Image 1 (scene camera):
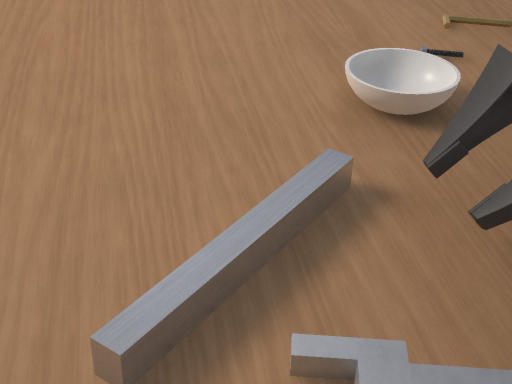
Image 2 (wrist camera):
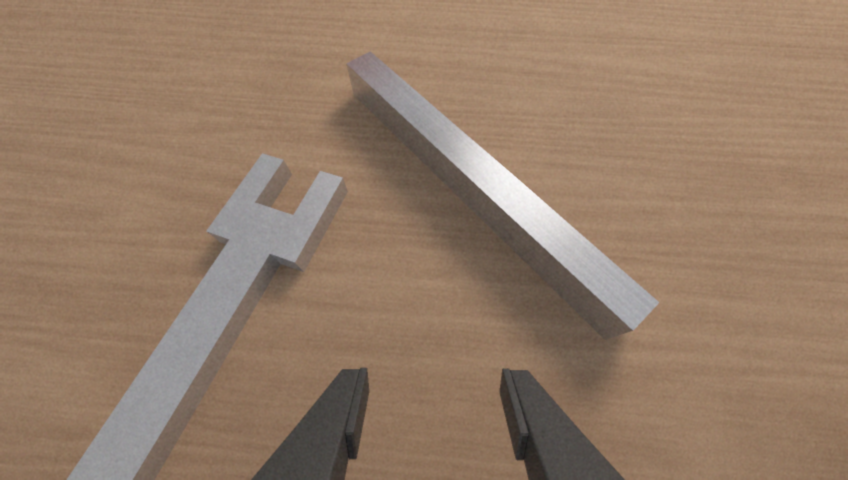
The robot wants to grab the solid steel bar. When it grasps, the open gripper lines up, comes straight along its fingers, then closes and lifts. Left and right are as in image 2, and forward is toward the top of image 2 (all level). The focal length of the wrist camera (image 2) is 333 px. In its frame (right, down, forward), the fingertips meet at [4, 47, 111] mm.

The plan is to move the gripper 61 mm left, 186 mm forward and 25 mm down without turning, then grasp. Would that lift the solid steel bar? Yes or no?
No

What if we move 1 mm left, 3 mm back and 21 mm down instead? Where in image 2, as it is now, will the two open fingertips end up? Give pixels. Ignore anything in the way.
[374, 389] and [488, 390]

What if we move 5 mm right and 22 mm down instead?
[390, 382] and [502, 383]

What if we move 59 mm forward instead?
[379, 223] and [486, 224]

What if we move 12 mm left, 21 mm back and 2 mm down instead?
[325, 450] and [466, 451]

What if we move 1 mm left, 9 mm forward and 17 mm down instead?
[375, 357] and [487, 357]

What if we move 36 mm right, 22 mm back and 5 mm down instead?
[480, 455] and [619, 456]
